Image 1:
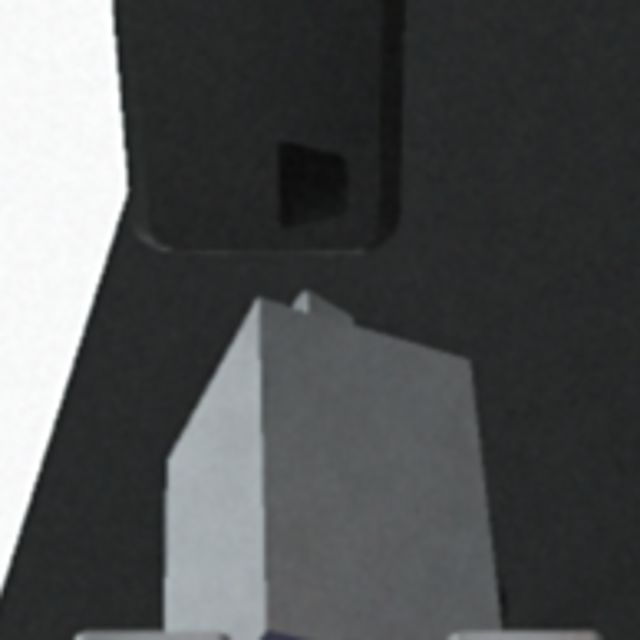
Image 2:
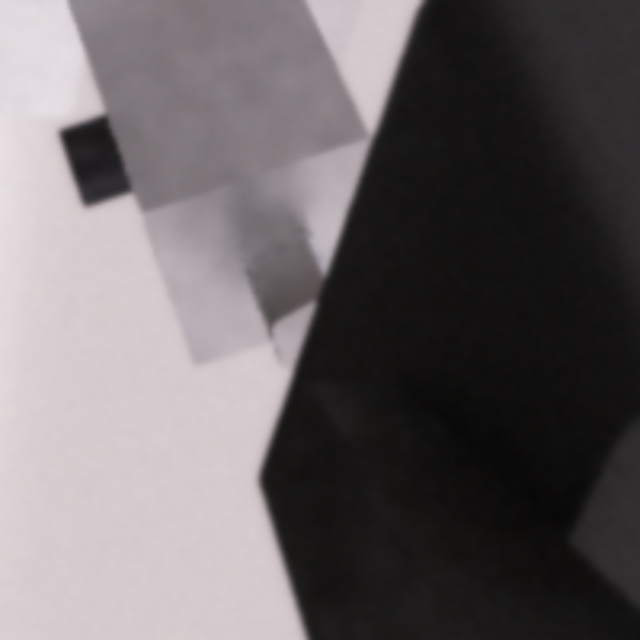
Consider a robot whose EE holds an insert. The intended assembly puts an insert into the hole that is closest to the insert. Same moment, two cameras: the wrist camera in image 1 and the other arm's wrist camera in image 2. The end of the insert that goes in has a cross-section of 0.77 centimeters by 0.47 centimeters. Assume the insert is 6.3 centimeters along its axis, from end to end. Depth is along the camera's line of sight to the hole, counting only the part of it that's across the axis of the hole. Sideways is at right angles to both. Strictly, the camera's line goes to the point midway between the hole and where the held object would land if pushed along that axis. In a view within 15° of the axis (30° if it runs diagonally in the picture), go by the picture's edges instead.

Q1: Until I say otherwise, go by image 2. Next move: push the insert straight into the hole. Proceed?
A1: No. Tilt the insert's tail end 2° right, pivoting on its leading end. Turn it 24° counterclockwise, as seen from its tail end. Move the insert 2.2 mm right and 4.3 mm towards the camera. Then guide it straight in.
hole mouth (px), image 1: (313, 185)
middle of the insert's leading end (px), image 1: (312, 334)
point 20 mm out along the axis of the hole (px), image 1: (310, 379)
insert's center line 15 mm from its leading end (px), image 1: (319, 490)
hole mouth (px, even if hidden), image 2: (373, 403)
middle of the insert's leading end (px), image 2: (311, 337)
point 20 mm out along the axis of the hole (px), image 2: (293, 187)
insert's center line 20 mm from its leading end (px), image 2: (231, 142)
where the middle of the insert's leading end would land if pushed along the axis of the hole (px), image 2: (353, 456)
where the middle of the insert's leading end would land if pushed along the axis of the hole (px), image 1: (313, 236)
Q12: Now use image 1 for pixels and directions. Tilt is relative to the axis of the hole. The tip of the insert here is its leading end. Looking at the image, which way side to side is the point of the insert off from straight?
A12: Left
